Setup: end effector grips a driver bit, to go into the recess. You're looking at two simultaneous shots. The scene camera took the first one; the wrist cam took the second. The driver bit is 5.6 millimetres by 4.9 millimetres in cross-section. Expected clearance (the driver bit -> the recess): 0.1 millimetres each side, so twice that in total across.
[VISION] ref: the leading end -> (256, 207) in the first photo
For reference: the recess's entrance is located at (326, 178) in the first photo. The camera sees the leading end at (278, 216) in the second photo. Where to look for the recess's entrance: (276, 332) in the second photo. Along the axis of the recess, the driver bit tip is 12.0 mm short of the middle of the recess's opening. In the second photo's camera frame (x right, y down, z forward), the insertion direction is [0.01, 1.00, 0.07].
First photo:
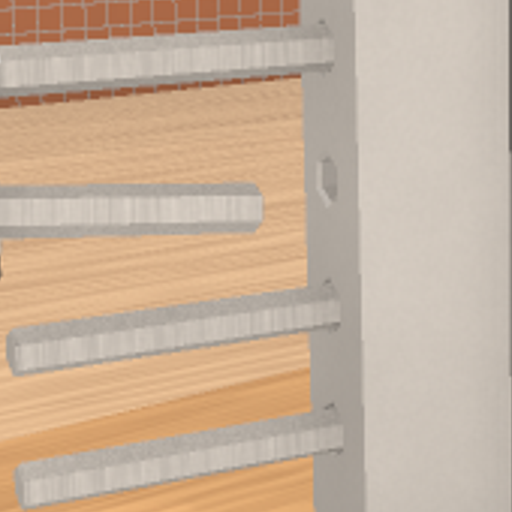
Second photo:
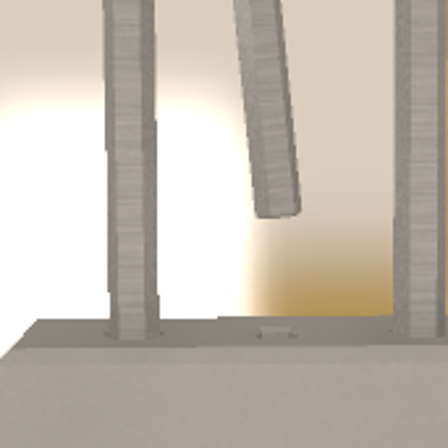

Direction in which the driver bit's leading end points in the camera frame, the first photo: [0.88, -0.01, 0.48]
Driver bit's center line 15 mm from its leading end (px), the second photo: (265, 87)
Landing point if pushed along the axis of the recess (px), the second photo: (279, 318)
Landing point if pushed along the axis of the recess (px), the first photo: (354, 196)
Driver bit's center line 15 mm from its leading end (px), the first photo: (127, 210)
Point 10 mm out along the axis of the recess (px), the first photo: (248, 187)
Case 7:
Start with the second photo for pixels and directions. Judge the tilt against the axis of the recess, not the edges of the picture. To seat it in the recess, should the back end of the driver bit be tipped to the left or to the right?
right
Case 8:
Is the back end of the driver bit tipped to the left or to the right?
left
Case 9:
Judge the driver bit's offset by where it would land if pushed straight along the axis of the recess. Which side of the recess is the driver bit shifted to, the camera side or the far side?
The far side, 7.8 mm.
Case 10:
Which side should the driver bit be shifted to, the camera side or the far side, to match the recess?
The camera side, 7.8 mm.
